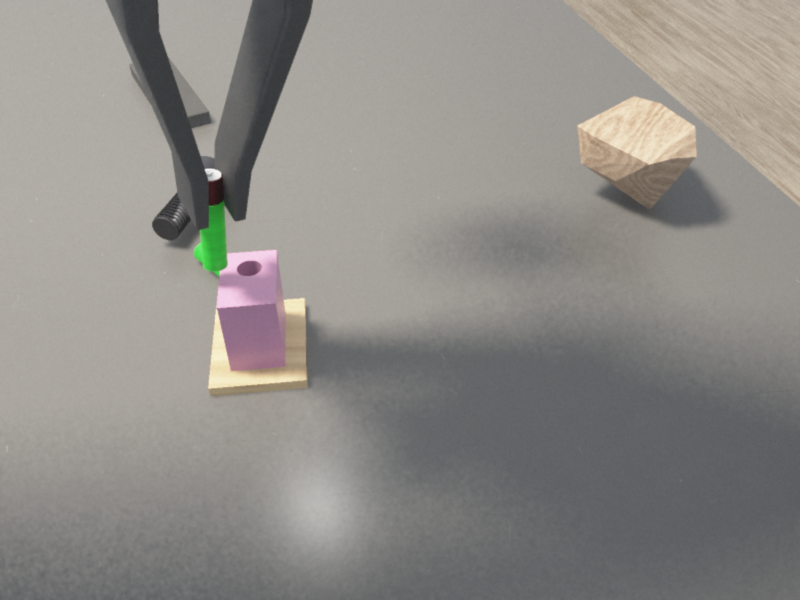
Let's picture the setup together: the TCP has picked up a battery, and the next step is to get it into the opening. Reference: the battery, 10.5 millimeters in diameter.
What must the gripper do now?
Tilt the battery's top 6 deg left and 2 deg towards the camera, pivoting on its lower end. Move the battery 13.9 mm right and 4.1 mm away from the camera. Then push it straight in.
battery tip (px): [215, 265]
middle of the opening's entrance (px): [249, 268]
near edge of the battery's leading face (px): [216, 272]
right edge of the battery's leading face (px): [227, 264]
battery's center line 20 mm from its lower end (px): [212, 226]
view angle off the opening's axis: 52 deg
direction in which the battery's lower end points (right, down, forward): [-0.08, 0.79, 0.61]
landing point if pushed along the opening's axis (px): [218, 279]
